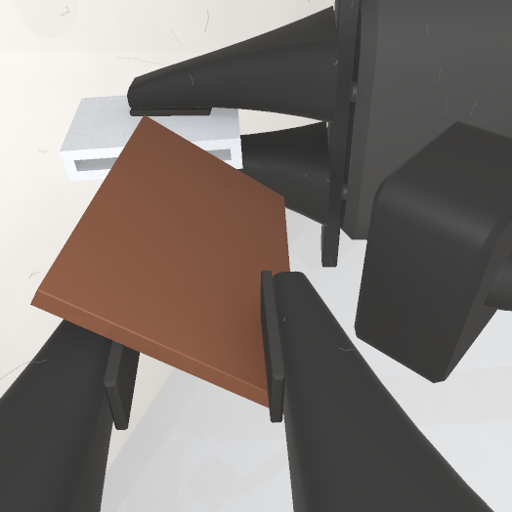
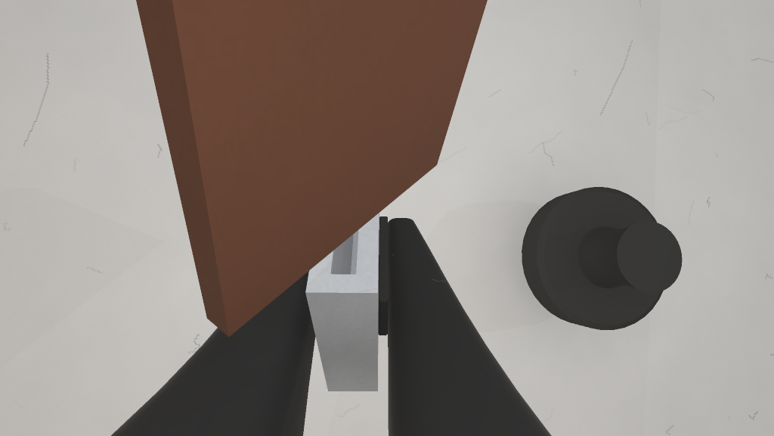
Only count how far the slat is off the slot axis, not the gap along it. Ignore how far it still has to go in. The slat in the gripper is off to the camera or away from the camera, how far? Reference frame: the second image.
To the camera, 18.9 mm.
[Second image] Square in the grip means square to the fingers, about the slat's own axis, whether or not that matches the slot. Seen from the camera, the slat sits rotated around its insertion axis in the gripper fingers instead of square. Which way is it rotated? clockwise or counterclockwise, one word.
clockwise
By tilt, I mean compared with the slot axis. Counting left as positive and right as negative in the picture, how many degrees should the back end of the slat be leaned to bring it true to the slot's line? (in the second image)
9°
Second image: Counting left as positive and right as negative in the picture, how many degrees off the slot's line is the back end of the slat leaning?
-9°
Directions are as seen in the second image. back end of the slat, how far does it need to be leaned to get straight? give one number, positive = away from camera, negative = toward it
-3°
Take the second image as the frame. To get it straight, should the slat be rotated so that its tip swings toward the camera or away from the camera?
Away from the camera
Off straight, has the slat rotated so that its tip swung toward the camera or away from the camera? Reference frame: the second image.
Toward the camera
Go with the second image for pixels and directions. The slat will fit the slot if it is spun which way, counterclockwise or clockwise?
counterclockwise
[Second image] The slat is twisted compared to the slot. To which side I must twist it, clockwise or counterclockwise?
Counterclockwise
